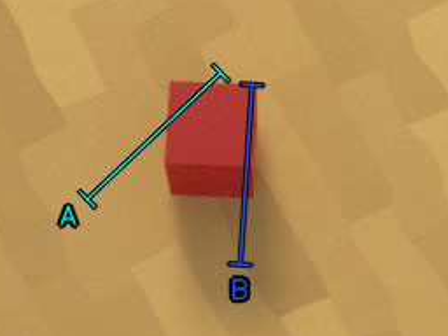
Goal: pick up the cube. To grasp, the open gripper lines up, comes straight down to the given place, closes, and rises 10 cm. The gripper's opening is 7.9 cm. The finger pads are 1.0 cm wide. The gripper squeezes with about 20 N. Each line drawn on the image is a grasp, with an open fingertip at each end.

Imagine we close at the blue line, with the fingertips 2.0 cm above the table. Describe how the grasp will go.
It's held firmly, and lifts cleanly.
